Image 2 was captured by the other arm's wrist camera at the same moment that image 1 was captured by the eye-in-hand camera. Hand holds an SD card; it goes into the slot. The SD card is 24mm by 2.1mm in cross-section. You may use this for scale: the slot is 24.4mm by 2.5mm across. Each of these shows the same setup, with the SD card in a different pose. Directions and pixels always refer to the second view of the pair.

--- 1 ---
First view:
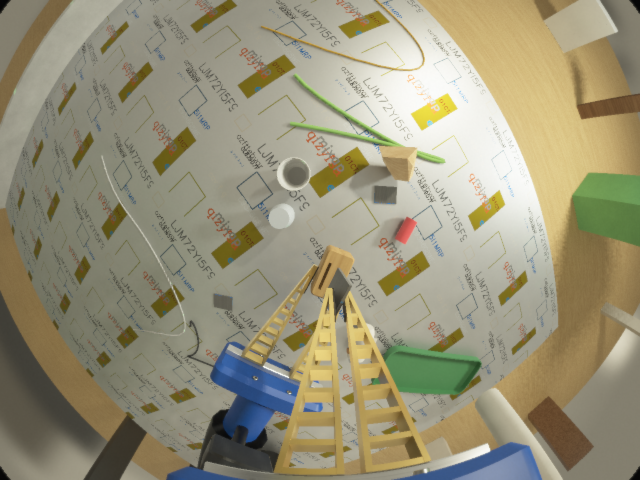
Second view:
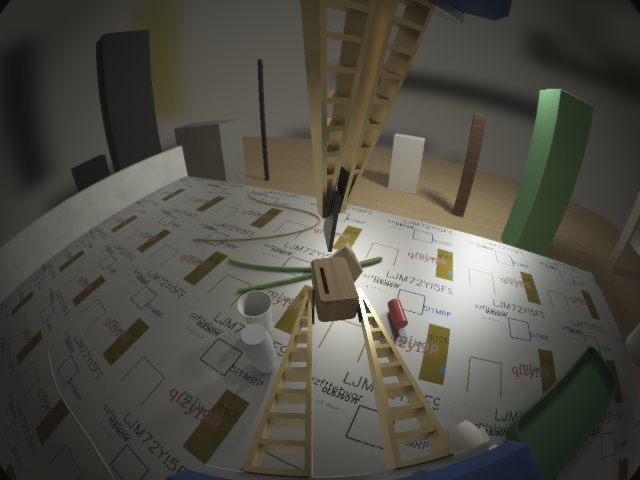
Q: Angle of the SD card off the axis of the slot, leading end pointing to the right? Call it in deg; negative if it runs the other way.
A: -6
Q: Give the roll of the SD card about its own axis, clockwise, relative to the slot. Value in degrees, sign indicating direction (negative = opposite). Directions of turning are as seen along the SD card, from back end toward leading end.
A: 2
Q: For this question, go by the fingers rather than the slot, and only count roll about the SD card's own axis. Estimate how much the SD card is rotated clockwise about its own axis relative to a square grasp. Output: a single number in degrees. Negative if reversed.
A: 25
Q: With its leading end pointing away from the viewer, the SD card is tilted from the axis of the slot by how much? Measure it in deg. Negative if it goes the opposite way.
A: -1
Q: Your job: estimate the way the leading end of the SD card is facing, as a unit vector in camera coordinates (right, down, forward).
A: [-0.12, 0.85, 0.52]

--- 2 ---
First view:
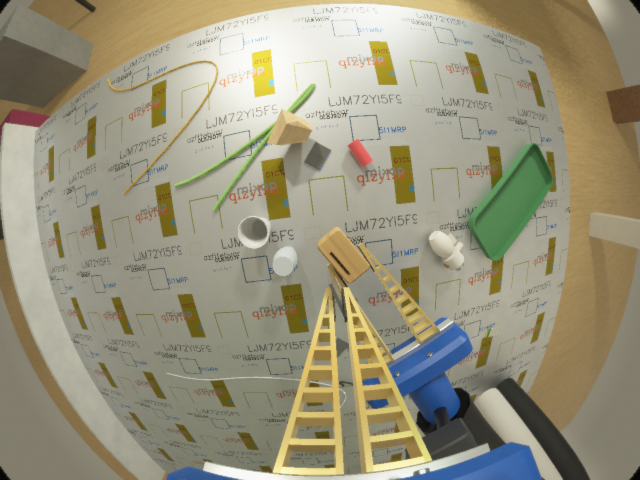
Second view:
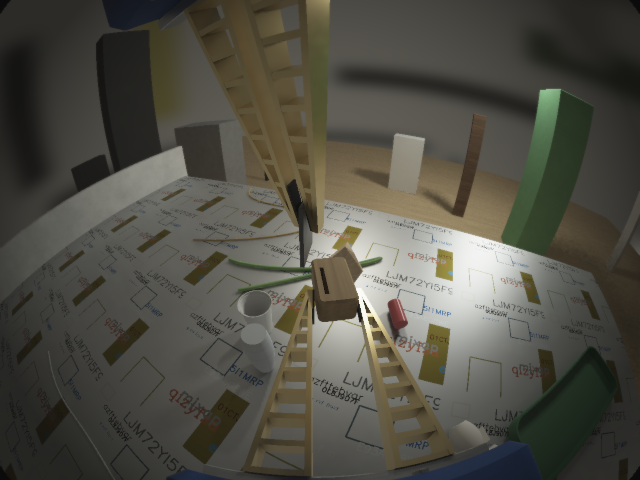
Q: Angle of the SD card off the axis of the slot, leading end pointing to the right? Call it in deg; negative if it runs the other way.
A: -1
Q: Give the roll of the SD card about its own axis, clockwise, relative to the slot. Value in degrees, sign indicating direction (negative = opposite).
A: 16
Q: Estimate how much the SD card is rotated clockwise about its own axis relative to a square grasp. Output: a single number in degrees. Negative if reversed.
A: -24
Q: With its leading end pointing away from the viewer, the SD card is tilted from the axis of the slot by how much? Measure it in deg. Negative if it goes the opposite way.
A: -1
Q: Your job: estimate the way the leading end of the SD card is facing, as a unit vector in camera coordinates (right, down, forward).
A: [-0.02, 0.85, 0.53]

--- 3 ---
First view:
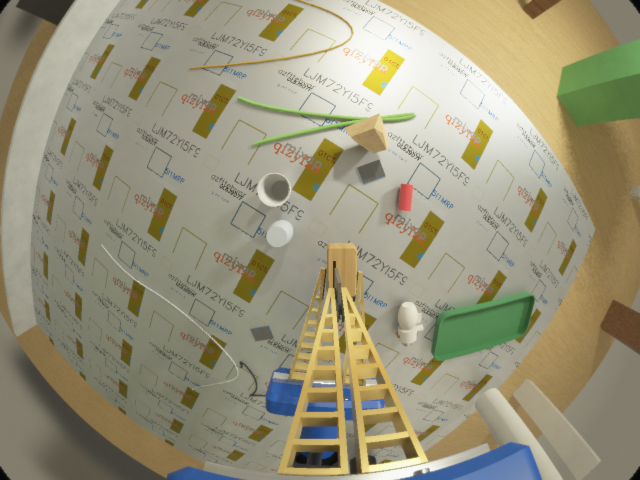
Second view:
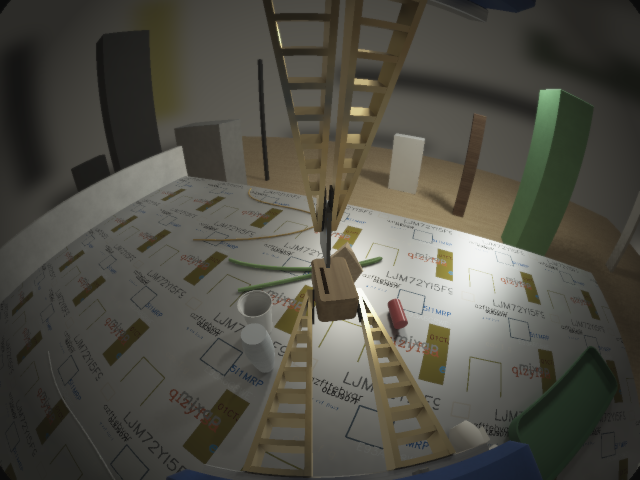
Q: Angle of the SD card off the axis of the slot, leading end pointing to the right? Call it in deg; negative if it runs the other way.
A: 0
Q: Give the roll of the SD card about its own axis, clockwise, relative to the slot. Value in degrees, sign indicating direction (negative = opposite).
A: 0
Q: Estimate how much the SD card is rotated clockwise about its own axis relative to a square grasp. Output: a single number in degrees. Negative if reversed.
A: 0
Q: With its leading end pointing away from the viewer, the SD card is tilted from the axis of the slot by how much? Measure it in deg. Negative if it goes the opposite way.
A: 0
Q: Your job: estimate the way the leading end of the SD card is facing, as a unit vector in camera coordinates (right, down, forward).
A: [0.00, 0.85, 0.53]
